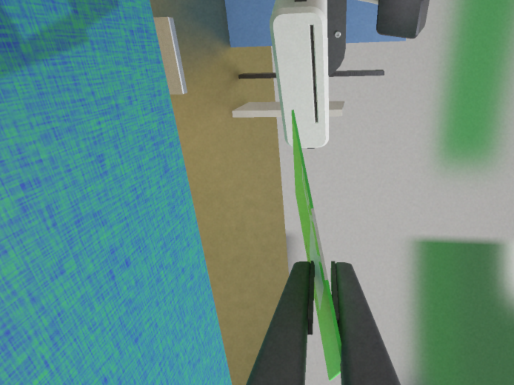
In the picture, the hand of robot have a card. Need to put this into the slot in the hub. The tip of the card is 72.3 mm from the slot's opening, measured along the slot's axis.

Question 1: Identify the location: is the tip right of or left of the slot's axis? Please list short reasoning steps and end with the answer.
Tip at [294, 158], slot at [314, 79]
Gap along the axis ≈ 72.3 mm
Pushed straight in, it lands at [302, 77]
Its miss has a component of 11.9 px left
Scale that way ≈ 1.79 px/mm
Offset = 11.9 / 1.79 = 6.6 mm
Answer: Left

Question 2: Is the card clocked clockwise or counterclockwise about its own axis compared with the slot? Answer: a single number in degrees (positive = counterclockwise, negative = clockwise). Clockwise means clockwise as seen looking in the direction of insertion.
-3

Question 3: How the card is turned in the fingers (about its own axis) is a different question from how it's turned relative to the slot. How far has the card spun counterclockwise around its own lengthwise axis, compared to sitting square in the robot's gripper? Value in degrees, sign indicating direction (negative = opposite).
-1

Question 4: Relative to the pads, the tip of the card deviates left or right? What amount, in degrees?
11° left

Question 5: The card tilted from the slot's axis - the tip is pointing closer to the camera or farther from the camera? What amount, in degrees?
13° closer

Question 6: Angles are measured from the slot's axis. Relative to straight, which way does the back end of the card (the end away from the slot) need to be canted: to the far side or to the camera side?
Camera side

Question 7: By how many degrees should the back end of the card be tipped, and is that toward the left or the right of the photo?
12°, toward the left.

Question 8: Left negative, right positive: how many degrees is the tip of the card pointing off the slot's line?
-12°

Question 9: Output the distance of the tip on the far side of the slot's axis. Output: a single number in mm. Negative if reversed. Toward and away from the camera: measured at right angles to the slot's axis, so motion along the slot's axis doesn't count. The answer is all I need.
-0.5

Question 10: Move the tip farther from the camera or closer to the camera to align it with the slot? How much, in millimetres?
0.5 mm farther

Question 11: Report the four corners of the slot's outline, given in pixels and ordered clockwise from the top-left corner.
[309, 26], [313, 26], [317, 121], [314, 121]

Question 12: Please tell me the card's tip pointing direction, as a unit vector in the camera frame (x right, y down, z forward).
[-0.17, -0.88, 0.44]

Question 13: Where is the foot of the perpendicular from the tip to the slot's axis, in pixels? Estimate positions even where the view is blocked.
[310, 160]

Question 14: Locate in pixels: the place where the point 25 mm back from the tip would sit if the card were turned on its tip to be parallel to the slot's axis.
[290, 199]

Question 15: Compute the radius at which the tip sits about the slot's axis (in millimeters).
6.6

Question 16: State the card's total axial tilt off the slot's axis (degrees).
18
